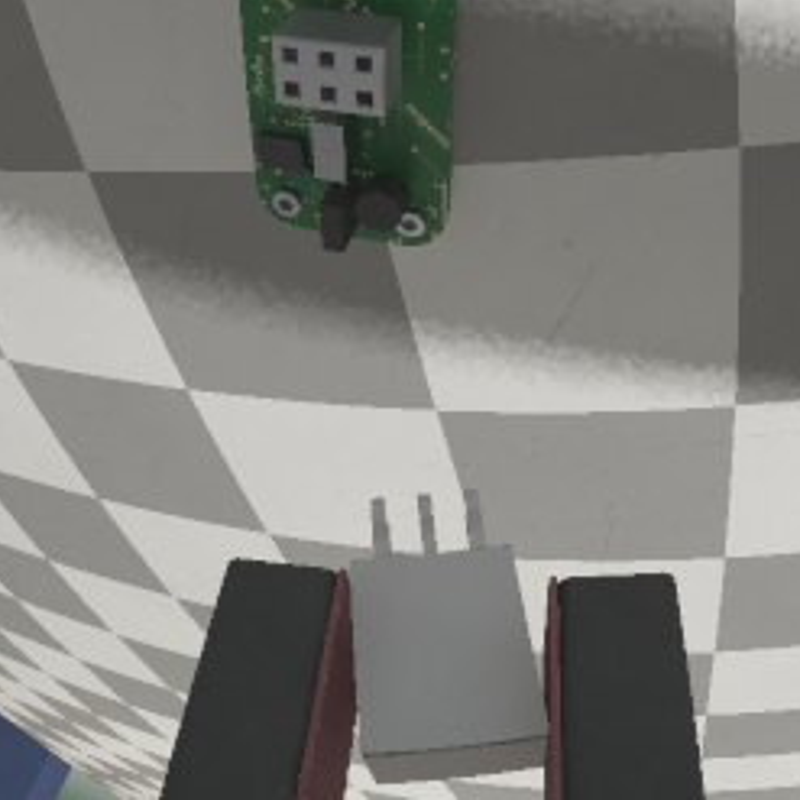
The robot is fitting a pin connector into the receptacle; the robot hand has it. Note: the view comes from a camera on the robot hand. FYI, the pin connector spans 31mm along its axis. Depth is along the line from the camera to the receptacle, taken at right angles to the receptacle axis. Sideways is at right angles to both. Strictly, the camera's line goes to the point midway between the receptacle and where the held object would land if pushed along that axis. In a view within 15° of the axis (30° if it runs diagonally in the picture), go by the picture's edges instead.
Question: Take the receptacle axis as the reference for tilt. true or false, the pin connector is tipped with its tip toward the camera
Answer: false

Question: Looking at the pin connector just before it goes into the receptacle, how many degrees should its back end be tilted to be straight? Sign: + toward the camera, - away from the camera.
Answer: -7°

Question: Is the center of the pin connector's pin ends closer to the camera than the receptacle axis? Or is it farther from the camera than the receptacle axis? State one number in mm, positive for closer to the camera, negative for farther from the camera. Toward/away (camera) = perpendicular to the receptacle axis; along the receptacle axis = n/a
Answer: -23.6

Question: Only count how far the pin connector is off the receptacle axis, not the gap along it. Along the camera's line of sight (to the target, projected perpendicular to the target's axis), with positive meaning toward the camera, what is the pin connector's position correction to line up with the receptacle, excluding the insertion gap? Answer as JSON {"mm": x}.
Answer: {"mm": 23.6}

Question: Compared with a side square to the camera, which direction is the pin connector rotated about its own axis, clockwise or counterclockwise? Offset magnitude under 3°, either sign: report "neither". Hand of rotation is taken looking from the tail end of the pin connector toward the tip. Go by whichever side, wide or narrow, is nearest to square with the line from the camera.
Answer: neither

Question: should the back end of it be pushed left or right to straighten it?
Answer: left

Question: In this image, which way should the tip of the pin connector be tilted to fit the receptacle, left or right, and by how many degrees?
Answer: Right, 16 degrees

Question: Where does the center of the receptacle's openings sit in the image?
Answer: (326, 77)

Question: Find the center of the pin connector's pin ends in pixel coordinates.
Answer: (425, 509)

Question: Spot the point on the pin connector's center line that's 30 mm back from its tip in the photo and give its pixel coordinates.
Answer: (457, 755)

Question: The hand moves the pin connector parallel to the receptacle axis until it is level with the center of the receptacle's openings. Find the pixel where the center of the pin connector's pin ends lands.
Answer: (483, 292)
